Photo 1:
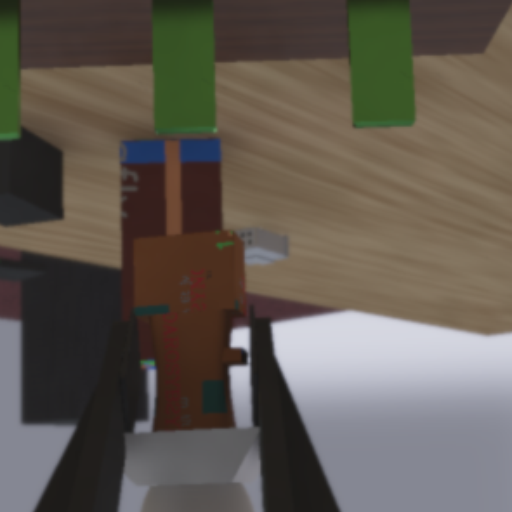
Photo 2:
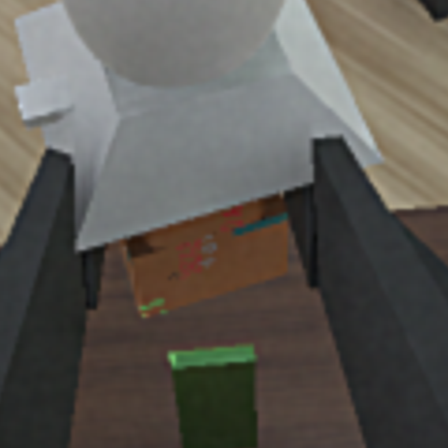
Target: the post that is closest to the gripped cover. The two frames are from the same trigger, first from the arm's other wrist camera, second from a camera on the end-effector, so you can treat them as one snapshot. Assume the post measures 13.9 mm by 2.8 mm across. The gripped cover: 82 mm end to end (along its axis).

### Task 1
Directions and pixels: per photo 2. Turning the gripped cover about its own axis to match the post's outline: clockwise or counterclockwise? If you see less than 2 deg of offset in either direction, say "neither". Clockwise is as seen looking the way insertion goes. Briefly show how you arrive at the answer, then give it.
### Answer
Across its leading end, its midline runs from (131, 285) to (275, 241)
Matched to the post, that would run from (128, 270) to (279, 256)
So it's rolled about 13° counterclockwise
Answer: clockwise
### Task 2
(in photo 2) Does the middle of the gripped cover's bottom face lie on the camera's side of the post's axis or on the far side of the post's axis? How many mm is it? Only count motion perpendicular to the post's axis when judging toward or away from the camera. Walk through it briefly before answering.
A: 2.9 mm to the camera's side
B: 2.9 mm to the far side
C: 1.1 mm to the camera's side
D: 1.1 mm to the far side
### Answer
Photo 2: leading end at (204, 263), post at (212, 354)
Photo 1: leading end at (189, 240), post at (185, 132)
Let g be the gap along the axis, d the offset away from photo 2's camera, and s the offset to the right in photo 2
s ≈ -0.2 mm
In photo 2 it looks 13.2 mm out along the axis: 0.44 g + 0.9 d = 13.2
In photo 1 it looks 23.6 mm out along the axis: 0.94 g + 0.34 d + 0.02 s = 23.6
Solving: g = 24.1 mm, d = 2.9 mm
Answer: B
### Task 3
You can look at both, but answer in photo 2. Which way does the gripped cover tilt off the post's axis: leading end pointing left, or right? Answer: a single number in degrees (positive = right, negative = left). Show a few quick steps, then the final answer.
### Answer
Leading end at (204, 263)
50 mm back along its center line: (185, 54)
If it were straight, that would be at (186, 49)
The difference has a component of 2.0 px left
At about 8.31 px/mm, that's 2.0 / 8.31 = 0.2 mm
Its back end leans asin(0.2 / 50) = 0° that way
Answer: 0
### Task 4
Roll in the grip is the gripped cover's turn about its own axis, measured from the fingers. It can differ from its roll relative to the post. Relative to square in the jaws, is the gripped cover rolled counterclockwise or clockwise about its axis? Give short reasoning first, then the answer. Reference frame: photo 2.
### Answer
Across its leading end, its midline runs from (131, 285) to (275, 241)
Square in the fingers, that would run from (128, 270) to (279, 256)
So it's rolled about 13° counterclockwise
Answer: counterclockwise
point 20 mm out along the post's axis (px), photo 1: (187, 219)
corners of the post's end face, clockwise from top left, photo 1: (157, 132), (213, 130), (213, 132), (158, 134)
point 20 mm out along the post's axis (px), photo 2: (207, 294)
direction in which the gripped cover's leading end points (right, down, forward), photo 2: [0.03, 0.69, 0.72]
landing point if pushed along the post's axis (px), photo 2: (210, 337)
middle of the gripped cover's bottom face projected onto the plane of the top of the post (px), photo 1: (187, 137)
